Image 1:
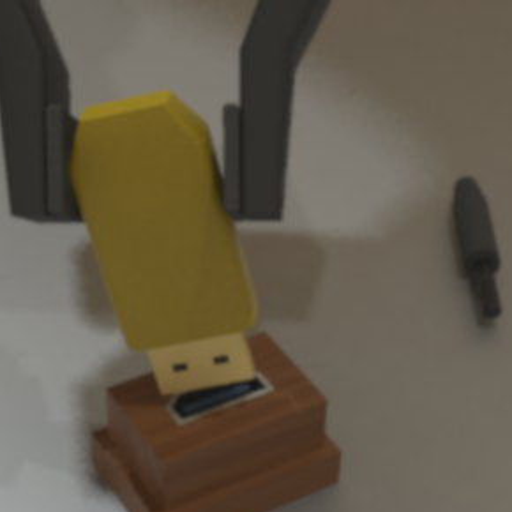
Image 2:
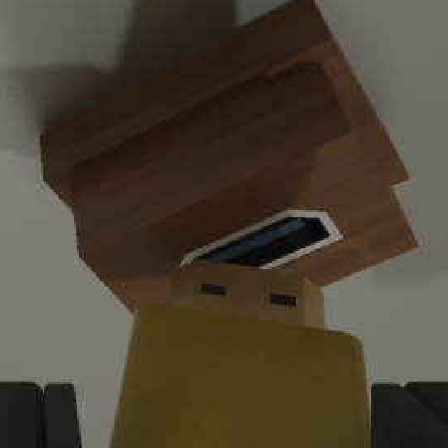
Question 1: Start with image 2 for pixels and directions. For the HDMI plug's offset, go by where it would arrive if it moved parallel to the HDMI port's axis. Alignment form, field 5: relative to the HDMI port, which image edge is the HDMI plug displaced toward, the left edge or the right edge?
Left edge

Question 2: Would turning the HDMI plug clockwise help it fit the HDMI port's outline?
No.

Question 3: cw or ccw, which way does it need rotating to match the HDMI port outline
ccw

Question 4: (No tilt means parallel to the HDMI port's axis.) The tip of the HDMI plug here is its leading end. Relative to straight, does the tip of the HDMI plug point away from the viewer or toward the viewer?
away

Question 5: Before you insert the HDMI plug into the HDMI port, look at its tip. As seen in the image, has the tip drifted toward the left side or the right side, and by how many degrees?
The right side, 12 degrees

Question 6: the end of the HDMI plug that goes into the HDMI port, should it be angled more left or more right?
left

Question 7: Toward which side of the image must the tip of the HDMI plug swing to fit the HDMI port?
Left
